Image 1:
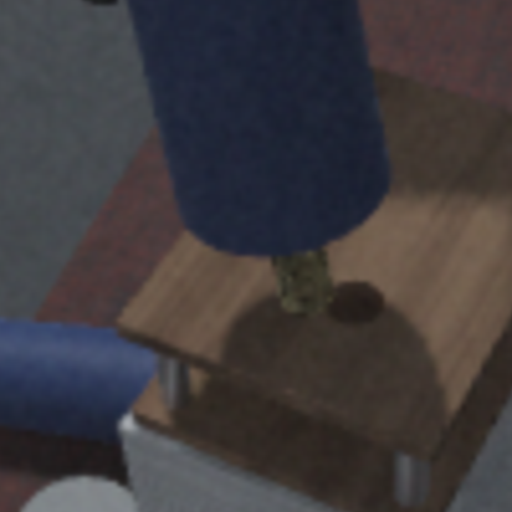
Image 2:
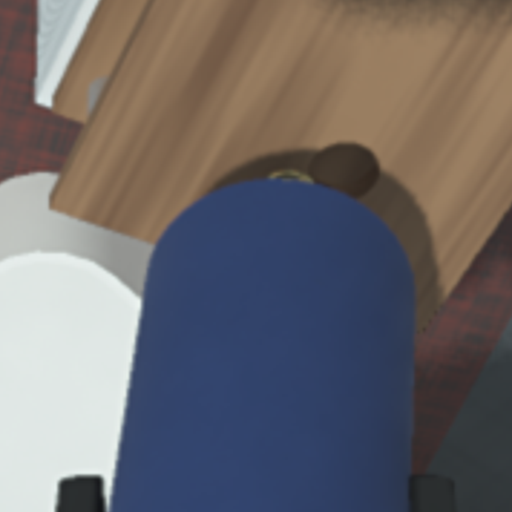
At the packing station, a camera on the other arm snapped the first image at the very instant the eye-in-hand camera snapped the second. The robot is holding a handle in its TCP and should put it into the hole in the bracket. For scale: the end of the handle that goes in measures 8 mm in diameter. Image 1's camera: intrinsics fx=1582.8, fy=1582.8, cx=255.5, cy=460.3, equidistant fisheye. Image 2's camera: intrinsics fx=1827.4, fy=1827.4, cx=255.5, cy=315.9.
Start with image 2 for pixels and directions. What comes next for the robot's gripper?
Tilt the handle's tail end 7° to the right and 7° away from the viewer, pivoting on its tip. Shift the handle 6.9 mm to the right. Then slide it straight in.
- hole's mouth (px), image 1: (355, 302)
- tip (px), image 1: (308, 299)
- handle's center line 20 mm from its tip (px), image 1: (285, 193)
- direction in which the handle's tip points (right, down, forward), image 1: [0.18, 0.65, 0.74]
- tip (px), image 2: (289, 197)
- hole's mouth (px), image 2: (343, 172)
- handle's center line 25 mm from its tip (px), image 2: (278, 314)
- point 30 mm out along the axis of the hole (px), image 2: (374, 335)
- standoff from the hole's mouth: 2.6 mm
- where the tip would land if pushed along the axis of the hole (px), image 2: (287, 185)
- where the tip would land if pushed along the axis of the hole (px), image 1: (308, 310)

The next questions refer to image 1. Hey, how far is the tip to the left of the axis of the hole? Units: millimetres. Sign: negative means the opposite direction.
6.8

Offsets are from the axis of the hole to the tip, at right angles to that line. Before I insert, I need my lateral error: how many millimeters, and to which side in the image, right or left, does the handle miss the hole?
6.8 mm, left
